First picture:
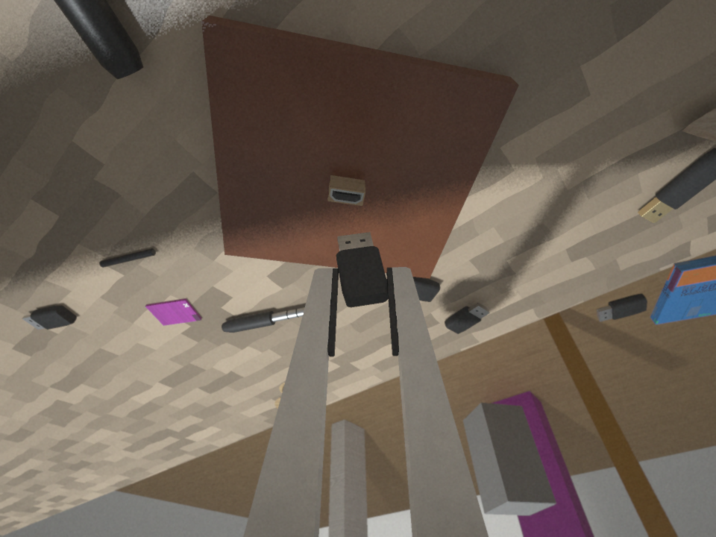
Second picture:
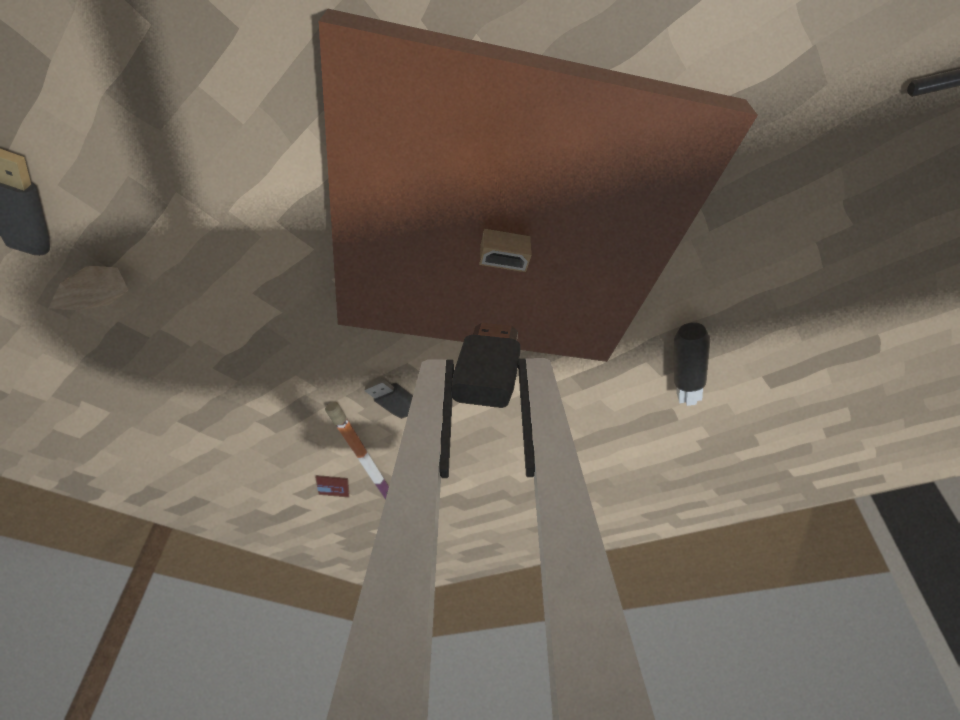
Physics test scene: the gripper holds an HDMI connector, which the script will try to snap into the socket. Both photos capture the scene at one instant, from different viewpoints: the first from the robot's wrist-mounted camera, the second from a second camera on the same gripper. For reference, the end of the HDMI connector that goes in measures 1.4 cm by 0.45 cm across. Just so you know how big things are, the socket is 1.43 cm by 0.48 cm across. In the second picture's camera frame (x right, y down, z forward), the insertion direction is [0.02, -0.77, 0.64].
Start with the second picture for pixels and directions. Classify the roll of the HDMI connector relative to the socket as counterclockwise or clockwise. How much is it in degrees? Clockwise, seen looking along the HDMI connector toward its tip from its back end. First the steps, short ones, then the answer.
Across its tip, its midline runs from (475, 327) to (517, 331)
Matched to the socket, that would run from (475, 323) to (517, 334)
So it's rolled about 11° counterclockwise
So: 11 deg counterclockwise
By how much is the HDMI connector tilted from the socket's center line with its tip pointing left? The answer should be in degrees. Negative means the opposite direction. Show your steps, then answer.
Tip at (496, 329)
30 mm back along its center line: (480, 392)
If it were straight, that would be at (496, 405)
The difference has a component of 15.1 px left
At about 3.54 px/mm, that's 15.1 / 3.54 = 4.3 mm
Its back end leans asin(4.3 / 30) = 8° that way, so its tip points right
So: -8
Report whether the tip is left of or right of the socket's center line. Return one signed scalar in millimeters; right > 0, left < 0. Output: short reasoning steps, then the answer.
Tip at (496, 329), socket at (505, 260)
Gap along the axis ≈ 33.4 mm
Pushed straight in, it lands at (496, 263)
Its miss has a component of 8.7 px left
Scale that way ≈ 2.72 px/mm
Offset = 8.7 / 2.72 = 3.2 mm
So: -3.2
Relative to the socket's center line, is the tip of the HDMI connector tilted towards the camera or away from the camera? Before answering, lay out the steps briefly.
Tip at (496, 329)
30 mm back along its center line: (480, 392)
If it were straight, that would be at (496, 405)
The difference has a component of 11.2 px towards the camera
At about 2.04 px/mm, that's 11.2 / 2.04 = 5.5 mm
Its back end leans asin(5.5 / 30) = 11° that way, so its tip points away from the camera
So: away
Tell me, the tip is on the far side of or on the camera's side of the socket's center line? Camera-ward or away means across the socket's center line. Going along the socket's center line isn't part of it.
far side
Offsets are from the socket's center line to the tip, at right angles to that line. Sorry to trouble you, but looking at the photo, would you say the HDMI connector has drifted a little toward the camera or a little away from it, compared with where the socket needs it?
away
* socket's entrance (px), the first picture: (346, 196)
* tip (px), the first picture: (353, 237)
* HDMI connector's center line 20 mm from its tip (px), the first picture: (362, 275)
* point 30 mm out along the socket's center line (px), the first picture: (346, 235)
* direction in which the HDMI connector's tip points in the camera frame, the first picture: [-0.17, -0.81, 0.57]
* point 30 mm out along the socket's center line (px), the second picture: (506, 318)
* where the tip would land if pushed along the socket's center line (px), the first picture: (352, 193)
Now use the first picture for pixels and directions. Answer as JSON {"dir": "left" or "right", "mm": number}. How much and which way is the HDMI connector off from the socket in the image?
{"dir": "right", "mm": 3.1}
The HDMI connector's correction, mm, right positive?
-3.1 mm
